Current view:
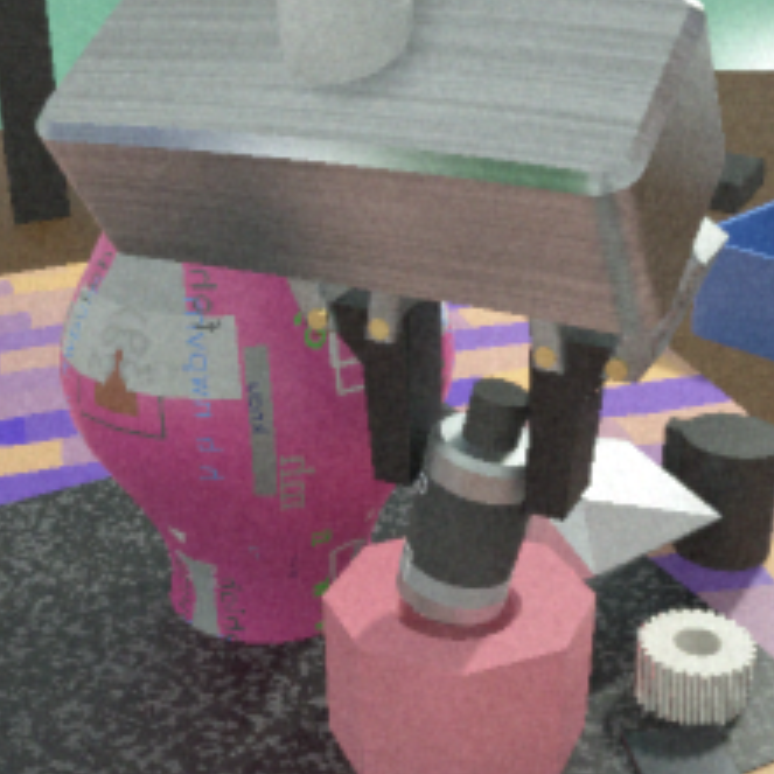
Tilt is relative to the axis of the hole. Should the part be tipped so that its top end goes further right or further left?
left

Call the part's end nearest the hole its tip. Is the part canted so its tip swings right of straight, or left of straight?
Left

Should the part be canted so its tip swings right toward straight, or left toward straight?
Right

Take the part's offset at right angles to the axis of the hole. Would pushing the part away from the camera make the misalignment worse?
No

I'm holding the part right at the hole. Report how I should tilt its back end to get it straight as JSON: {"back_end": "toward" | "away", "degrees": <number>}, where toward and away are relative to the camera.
{"back_end": "away", "degrees": 3}

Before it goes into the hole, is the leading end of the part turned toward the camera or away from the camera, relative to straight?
away

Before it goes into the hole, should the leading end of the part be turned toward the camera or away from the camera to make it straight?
toward

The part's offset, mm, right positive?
-2.1 mm
